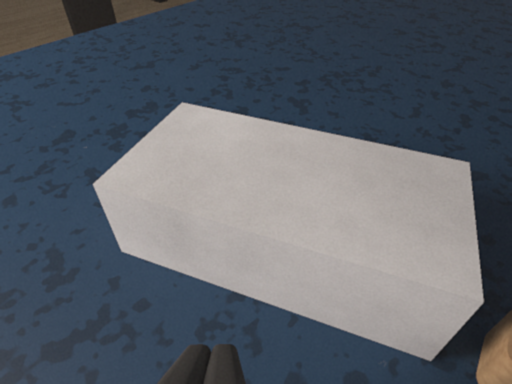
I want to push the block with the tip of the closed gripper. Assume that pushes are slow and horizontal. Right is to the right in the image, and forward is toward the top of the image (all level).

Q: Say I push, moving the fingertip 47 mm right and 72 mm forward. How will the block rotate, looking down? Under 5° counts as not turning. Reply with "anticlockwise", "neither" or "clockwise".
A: anticlockwise

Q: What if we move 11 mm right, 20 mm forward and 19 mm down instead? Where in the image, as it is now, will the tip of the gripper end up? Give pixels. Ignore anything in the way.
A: (256, 330)
